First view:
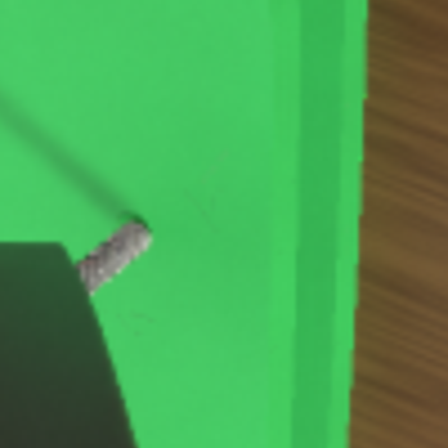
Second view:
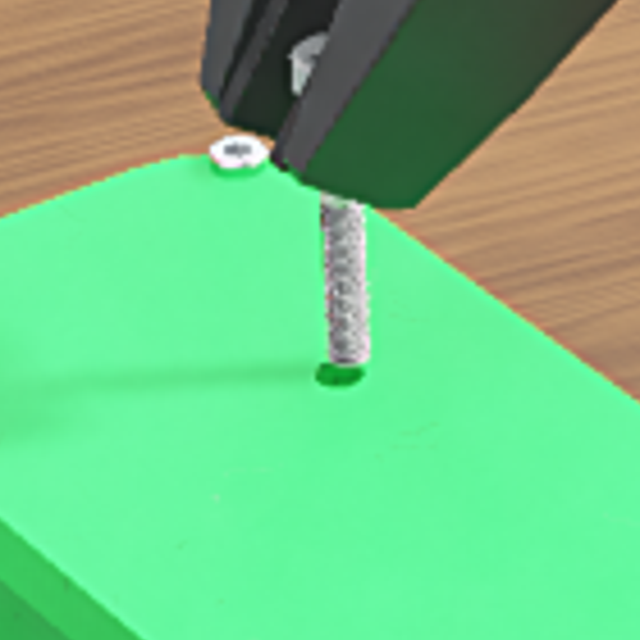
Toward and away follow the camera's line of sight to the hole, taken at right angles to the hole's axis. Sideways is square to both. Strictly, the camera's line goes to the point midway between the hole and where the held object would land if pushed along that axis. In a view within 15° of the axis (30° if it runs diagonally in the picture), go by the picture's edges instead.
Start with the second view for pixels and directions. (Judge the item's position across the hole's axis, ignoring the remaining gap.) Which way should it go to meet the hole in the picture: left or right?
Left
